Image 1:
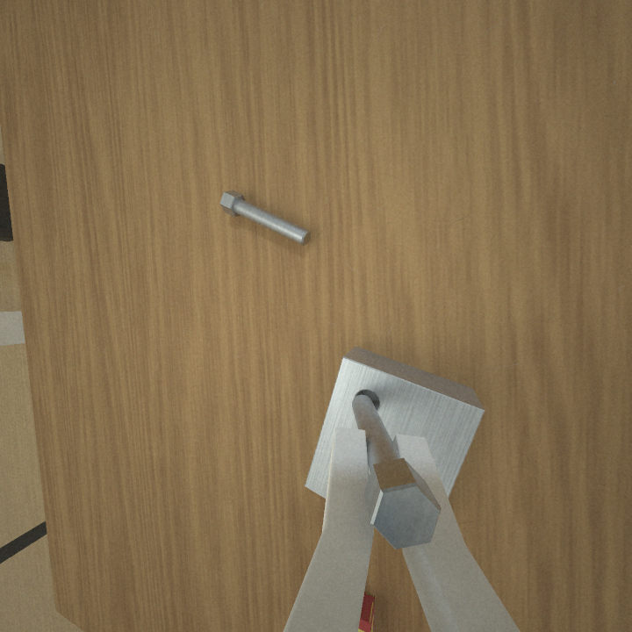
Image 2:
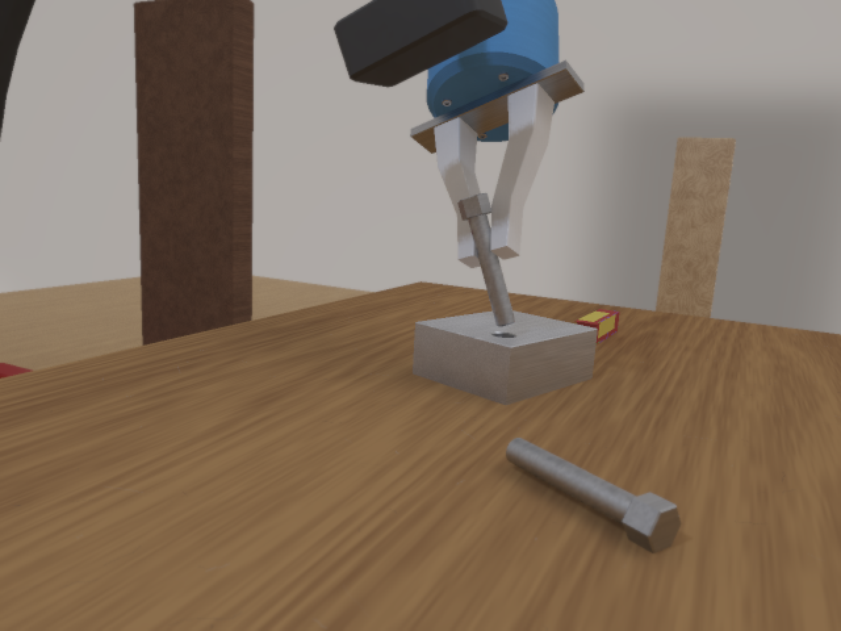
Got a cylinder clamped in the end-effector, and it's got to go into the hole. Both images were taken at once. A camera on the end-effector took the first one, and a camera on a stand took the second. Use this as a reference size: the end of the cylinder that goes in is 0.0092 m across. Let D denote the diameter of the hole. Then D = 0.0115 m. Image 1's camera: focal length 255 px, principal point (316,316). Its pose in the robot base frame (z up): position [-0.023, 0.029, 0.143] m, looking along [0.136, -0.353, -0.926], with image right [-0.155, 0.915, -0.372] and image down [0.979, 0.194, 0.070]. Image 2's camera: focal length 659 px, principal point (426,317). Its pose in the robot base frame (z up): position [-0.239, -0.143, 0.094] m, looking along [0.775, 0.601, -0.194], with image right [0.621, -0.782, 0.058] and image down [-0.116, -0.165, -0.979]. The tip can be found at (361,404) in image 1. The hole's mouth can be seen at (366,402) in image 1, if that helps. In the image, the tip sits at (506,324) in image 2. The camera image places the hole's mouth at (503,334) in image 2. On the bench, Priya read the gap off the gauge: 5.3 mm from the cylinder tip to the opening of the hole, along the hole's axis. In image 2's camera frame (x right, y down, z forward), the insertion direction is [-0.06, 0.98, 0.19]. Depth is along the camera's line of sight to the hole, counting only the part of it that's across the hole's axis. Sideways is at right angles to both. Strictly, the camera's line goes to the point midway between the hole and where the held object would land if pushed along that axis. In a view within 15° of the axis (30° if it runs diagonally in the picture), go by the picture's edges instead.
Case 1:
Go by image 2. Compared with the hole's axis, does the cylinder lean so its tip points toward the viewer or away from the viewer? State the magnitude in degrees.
Toward, 4°
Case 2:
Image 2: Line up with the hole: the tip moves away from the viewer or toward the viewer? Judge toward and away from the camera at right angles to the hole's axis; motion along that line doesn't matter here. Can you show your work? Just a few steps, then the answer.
Image 2: tip at (506,324), hole at (503,334)
Image 1: tip at (361,404), hole at (366,402)
Let g be the gap along the axis, d the offset away from image 2's camera, and s the offset to the right in image 2
s ≈ 0.8 mm
In image 2 it looks 4.9 mm out along the axis: 0.98 g + 0.21 d = 4.9
In image 1 it looks -1.5 mm across the axis (right is positive): 0.7 d - 0.72 s = -1.5
Solving: g = 5.3 mm, d = -1.3 mm
So: Away
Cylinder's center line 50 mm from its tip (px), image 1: (390,478)
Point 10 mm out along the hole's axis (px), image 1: (362,411)
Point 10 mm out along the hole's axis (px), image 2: (505,314)
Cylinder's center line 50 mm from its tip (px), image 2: (478,222)
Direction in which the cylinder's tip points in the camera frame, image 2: [0.27, 0.96, 0.07]
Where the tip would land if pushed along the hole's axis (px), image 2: (505,335)
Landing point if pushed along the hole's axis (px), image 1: (364,399)
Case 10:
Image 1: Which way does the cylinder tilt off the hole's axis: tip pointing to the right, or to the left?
Left
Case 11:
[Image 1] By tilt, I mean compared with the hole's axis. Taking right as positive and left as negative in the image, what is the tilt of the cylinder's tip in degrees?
-17°
